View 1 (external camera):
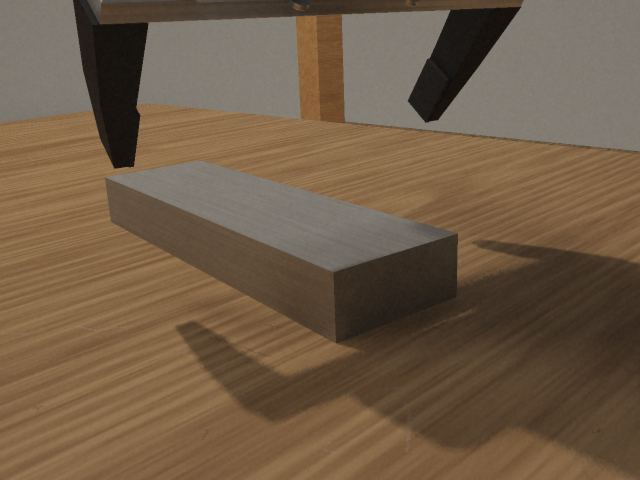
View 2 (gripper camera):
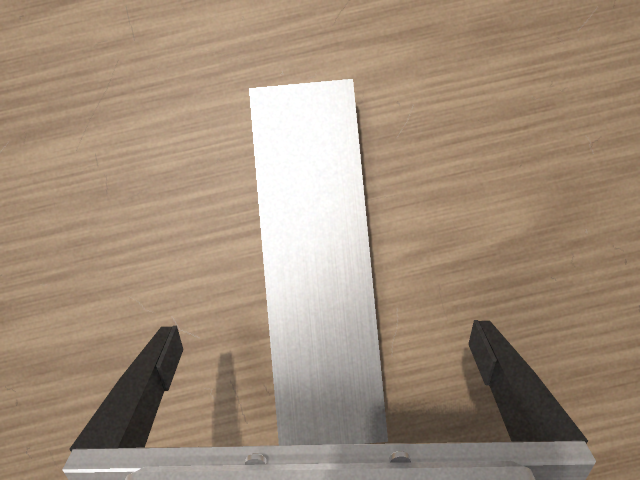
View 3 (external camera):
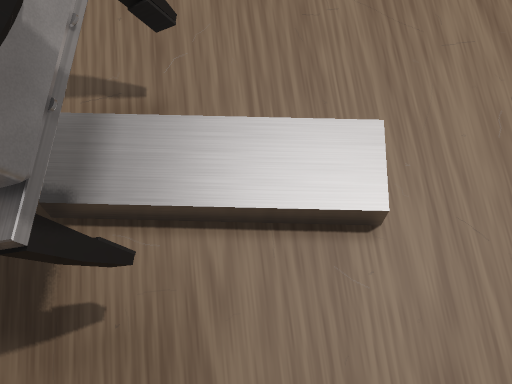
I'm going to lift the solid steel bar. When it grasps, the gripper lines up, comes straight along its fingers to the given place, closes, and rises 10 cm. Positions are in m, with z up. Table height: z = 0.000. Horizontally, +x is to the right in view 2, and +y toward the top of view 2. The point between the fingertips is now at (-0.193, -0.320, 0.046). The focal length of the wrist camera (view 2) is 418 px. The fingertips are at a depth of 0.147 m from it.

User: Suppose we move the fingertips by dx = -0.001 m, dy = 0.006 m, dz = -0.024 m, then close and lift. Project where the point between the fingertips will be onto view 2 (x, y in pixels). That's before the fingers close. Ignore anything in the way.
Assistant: (322, 310)

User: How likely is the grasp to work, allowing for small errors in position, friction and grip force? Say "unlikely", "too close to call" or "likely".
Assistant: unlikely

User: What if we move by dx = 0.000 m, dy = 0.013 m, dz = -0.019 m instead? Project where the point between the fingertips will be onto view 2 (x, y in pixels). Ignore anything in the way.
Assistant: (325, 292)

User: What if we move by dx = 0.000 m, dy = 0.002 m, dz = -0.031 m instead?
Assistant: (325, 316)

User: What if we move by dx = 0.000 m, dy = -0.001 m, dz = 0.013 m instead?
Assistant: (325, 344)
